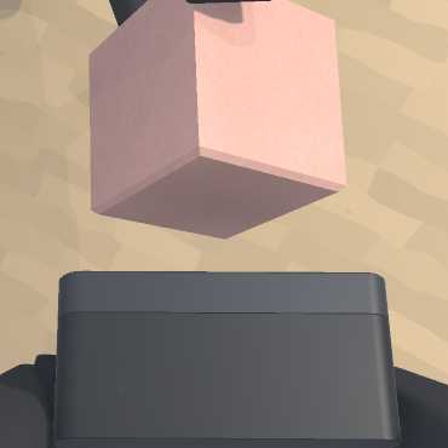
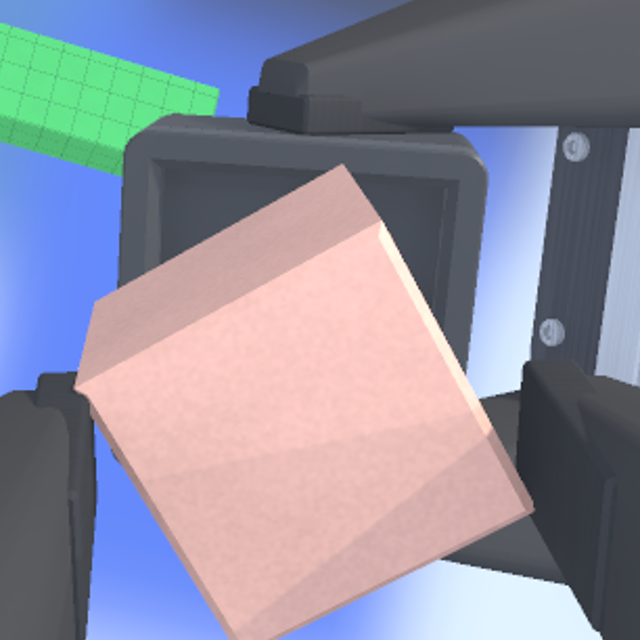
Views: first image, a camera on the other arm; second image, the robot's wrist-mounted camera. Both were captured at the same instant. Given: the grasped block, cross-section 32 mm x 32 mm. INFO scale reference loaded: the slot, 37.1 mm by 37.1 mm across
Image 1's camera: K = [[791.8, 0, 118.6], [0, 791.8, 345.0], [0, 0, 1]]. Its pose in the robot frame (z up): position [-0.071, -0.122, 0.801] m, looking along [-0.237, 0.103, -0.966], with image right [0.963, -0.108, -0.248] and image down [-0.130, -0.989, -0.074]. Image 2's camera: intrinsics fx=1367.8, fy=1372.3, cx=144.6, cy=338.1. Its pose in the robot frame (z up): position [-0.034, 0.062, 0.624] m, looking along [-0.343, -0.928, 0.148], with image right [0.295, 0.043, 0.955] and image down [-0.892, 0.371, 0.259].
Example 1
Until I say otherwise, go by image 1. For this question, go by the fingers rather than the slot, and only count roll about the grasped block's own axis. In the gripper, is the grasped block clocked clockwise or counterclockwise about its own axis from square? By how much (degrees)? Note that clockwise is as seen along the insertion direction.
Counterclockwise, 28 degrees
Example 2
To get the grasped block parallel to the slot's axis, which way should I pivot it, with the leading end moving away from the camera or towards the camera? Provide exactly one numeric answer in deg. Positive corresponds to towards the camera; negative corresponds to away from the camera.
8
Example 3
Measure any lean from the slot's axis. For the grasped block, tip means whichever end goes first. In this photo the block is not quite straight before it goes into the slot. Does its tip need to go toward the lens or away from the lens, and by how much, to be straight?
Toward the lens, 8°
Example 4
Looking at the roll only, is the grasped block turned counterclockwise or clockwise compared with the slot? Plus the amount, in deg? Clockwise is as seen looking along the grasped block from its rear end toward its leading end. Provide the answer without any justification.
Counterclockwise, 33 degrees
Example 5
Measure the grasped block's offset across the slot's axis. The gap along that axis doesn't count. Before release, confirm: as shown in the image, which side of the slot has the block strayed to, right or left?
Right
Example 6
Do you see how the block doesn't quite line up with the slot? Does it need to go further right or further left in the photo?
It needs to go further left.
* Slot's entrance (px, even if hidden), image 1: (207, 325)
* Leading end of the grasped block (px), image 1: (214, 203)
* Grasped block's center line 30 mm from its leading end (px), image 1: (208, 48)
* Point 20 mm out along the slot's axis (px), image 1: (204, 218)
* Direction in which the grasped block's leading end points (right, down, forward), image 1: [0.02, 0.98, -0.18]
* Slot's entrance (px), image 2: (290, 319)
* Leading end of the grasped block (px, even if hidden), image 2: (283, 349)
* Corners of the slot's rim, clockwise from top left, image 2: (159, 169), (447, 189), (418, 465), (145, 438)
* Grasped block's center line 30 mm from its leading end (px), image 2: (305, 441)
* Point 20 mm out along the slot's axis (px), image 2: (281, 359)
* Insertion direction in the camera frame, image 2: [0.15, -0.25, 0.96]
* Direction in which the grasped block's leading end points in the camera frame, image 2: [0.03, -0.28, 0.96]
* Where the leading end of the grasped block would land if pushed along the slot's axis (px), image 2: (293, 305)
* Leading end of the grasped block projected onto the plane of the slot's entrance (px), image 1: (218, 324)
